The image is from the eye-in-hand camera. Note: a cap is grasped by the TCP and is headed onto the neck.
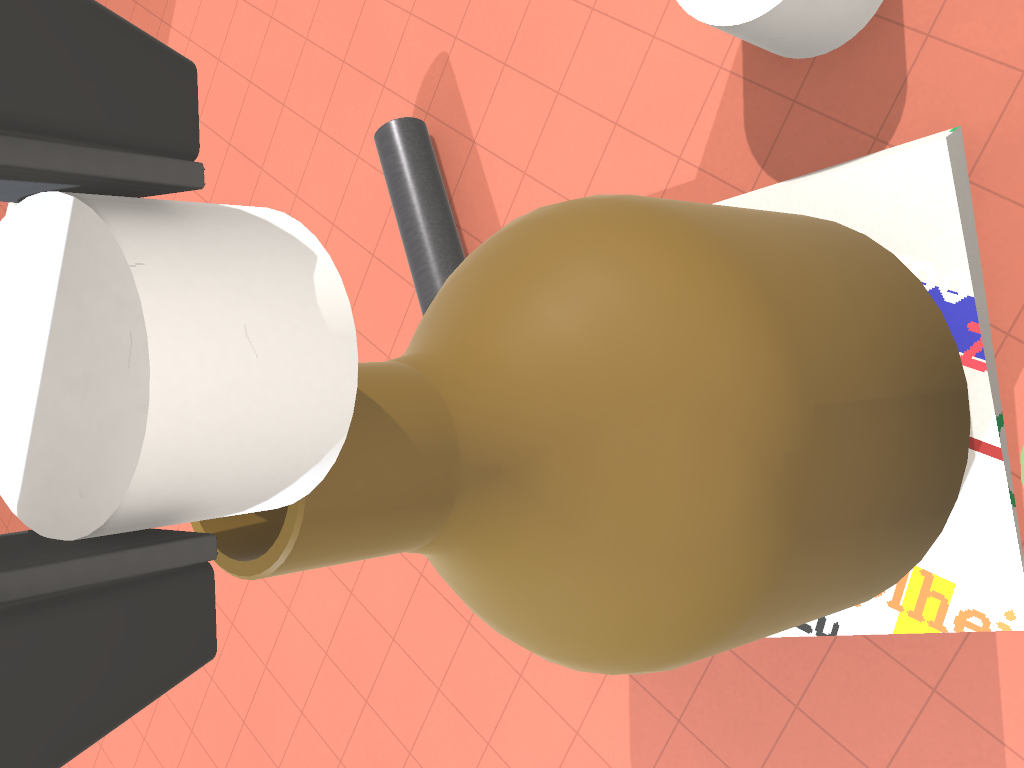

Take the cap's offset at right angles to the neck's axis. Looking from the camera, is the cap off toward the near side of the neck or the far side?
Near side

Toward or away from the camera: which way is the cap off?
Toward the camera

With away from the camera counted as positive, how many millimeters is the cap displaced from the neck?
-7 mm

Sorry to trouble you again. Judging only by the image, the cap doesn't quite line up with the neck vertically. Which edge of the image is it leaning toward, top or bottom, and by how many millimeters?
Top, 10 mm

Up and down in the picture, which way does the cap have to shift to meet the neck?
Down

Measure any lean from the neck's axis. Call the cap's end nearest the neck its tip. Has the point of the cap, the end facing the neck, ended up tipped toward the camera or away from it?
Away from it

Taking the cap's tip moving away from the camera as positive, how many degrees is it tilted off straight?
3°
